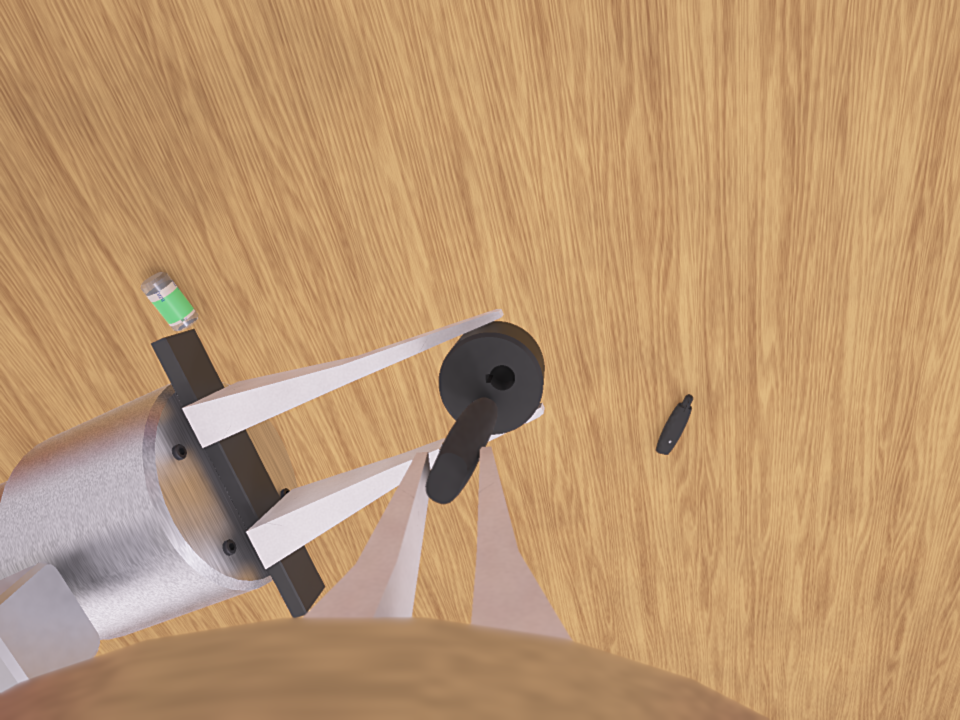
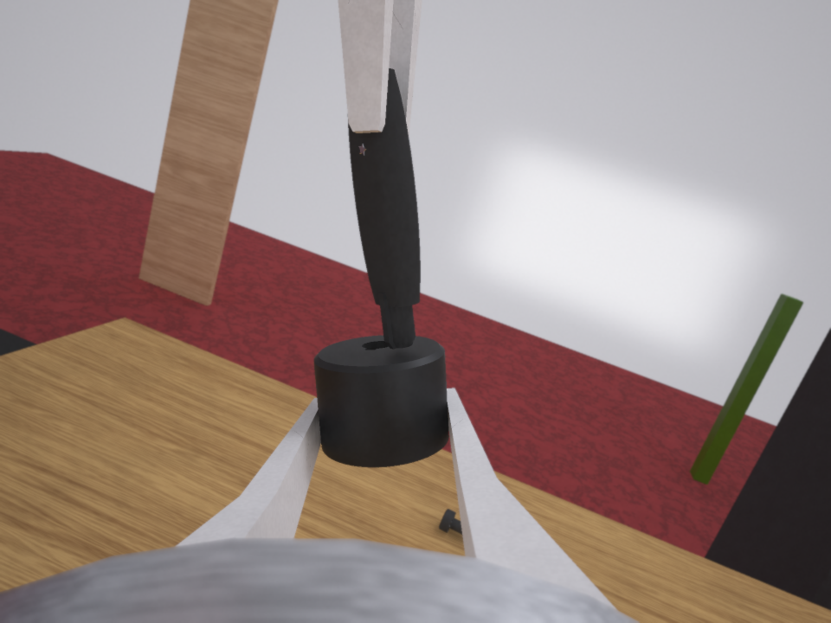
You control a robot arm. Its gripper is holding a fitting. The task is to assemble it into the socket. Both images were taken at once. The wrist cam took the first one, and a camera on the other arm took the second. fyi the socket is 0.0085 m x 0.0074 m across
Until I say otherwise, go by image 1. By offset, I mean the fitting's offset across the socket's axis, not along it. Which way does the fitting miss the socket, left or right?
left

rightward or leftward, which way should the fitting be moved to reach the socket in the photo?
rightward

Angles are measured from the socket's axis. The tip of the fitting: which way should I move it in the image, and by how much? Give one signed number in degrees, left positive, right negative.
3°

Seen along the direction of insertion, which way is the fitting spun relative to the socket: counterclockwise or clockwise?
It's spun clockwise.

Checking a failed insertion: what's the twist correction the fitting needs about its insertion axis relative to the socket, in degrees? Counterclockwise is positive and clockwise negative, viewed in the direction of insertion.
29°

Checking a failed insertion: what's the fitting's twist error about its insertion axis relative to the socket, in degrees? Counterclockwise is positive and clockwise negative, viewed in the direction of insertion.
-29°

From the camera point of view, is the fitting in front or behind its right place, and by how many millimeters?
Behind, 10 mm

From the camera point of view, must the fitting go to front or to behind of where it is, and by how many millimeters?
To front, 10 mm
